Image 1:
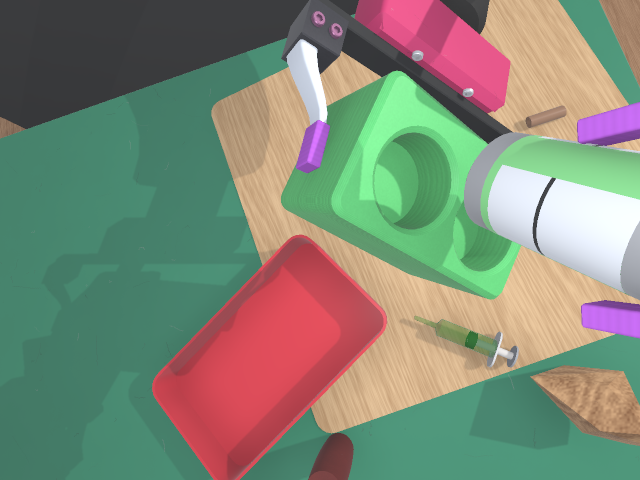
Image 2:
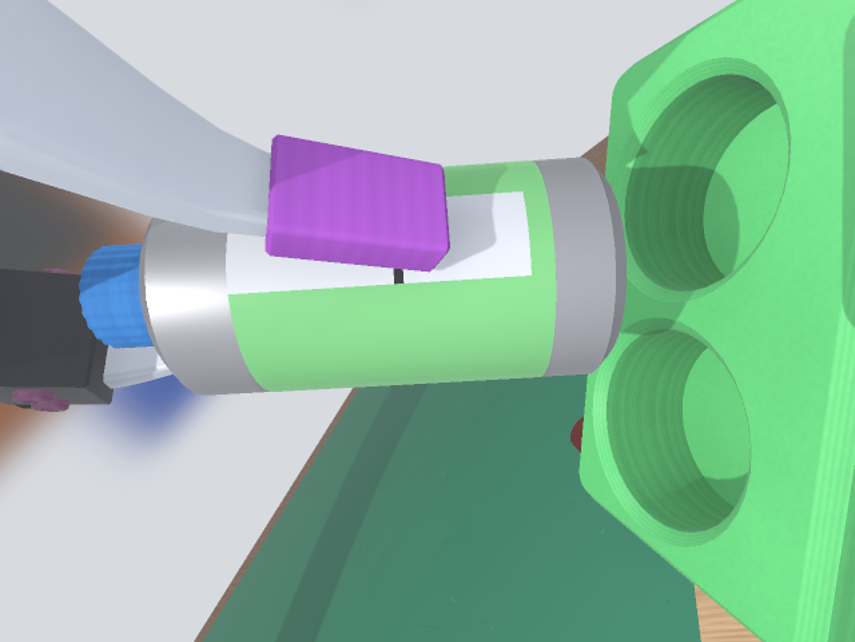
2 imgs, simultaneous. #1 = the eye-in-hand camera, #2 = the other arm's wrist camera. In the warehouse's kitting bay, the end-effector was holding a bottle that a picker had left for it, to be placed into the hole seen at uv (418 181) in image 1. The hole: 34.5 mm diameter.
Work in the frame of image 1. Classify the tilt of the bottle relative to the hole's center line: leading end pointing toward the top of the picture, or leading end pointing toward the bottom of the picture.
Up
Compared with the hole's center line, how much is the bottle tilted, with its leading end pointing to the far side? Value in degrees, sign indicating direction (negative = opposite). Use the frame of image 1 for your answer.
+1.8
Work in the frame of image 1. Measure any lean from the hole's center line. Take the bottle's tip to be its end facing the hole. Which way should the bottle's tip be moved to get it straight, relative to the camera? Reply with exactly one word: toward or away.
toward
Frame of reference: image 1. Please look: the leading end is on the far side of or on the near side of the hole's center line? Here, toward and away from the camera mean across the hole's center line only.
Far side
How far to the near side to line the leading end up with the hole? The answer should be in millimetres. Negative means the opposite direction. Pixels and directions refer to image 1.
+15.9
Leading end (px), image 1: x=497, y=180
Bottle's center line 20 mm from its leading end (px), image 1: x=554, y=198
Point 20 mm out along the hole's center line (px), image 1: x=461, y=179
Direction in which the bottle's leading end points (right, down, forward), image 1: [-0.38, -0.38, 0.84]
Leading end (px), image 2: x=591, y=267
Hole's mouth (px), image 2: x=679, y=187
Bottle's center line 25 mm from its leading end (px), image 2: x=420, y=278
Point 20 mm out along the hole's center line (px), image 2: x=571, y=176
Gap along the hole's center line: 19.7 mm
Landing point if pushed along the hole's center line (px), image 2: x=703, y=273
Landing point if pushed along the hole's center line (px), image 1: x=452, y=182
